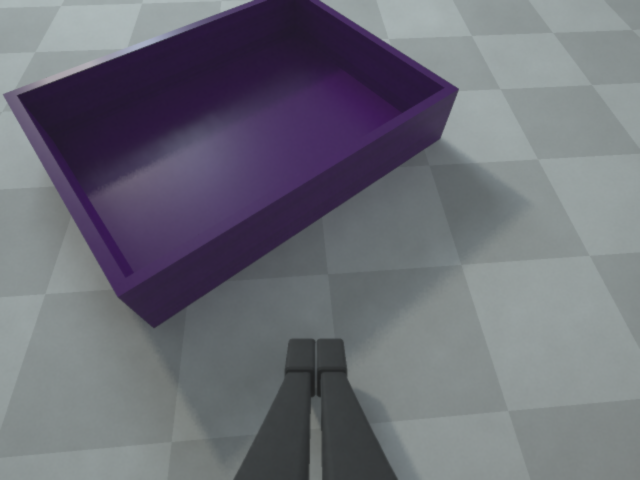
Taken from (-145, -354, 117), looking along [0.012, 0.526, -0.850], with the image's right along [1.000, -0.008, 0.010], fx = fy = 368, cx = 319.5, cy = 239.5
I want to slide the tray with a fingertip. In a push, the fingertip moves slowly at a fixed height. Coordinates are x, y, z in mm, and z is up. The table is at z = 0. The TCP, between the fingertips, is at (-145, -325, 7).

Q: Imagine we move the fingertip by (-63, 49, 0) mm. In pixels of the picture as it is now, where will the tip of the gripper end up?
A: (141, 216)

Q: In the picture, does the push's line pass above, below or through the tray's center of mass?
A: Below it

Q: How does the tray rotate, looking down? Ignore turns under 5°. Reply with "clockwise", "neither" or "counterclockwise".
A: clockwise

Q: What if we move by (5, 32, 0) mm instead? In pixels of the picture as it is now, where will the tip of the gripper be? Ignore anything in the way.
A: (330, 258)

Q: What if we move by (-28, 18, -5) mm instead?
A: (231, 300)

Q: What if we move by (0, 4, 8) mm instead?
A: (316, 329)

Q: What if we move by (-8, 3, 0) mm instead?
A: (289, 340)
